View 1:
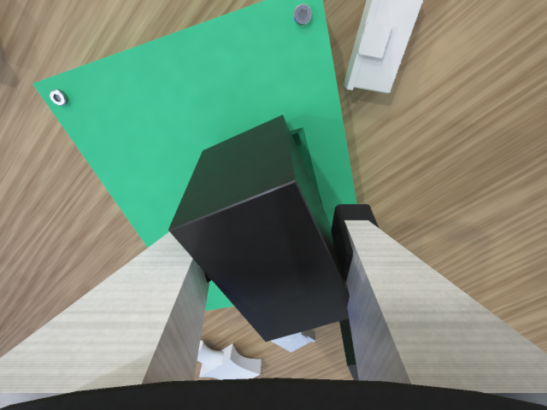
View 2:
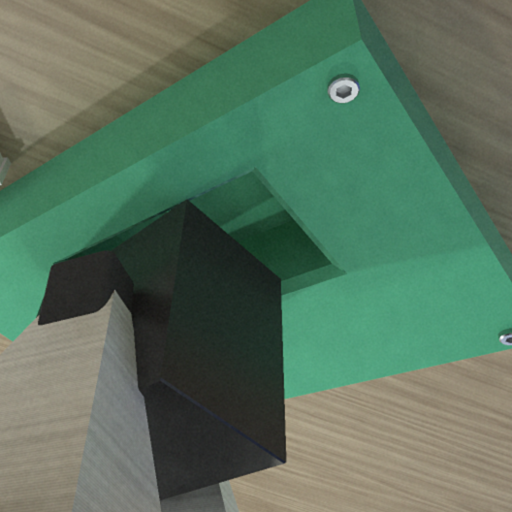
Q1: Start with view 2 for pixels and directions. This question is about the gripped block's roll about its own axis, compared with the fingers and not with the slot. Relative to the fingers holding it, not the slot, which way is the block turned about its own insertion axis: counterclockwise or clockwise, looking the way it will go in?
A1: Counterclockwise

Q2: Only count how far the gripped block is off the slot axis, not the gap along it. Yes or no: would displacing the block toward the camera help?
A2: Yes

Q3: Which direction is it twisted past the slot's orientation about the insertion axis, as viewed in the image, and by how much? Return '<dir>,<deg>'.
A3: counterclockwise,8

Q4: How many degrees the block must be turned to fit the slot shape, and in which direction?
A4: 8° clockwise

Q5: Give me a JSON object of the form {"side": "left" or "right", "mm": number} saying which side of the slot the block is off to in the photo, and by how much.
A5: {"side": "left", "mm": 7}

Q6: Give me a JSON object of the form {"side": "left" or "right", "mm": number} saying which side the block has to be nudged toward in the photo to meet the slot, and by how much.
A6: {"side": "right", "mm": 7}

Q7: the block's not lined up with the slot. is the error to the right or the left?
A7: to the left

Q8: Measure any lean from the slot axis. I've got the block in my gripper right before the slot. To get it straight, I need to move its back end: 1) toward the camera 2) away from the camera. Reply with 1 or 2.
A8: 2
